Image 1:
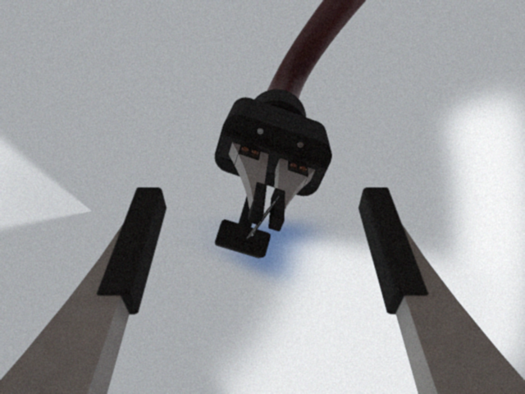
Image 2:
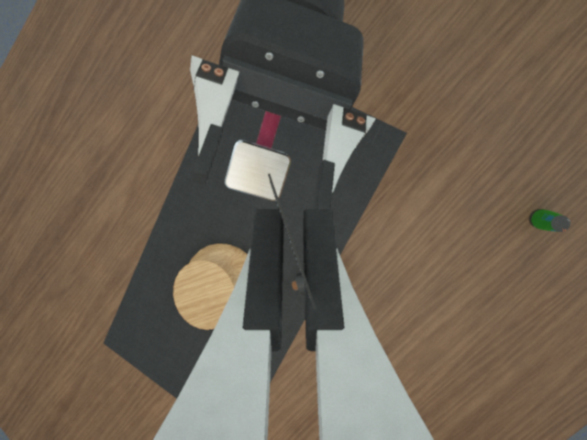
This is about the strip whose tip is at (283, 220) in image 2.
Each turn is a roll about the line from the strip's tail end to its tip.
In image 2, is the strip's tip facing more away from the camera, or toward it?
Away
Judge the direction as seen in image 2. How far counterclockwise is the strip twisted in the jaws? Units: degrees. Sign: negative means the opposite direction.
19
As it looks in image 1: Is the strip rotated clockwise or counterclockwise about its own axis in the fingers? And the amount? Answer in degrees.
19° clockwise
